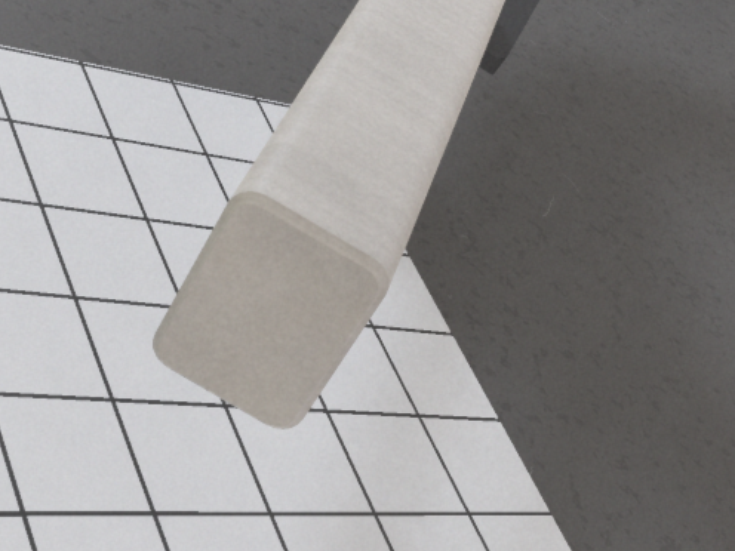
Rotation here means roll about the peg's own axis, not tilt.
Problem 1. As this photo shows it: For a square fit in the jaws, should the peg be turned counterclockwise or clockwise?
clockwise
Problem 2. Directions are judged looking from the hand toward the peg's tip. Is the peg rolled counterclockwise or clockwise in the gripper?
clockwise
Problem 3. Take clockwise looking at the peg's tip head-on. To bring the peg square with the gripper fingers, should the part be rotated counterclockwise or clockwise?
clockwise
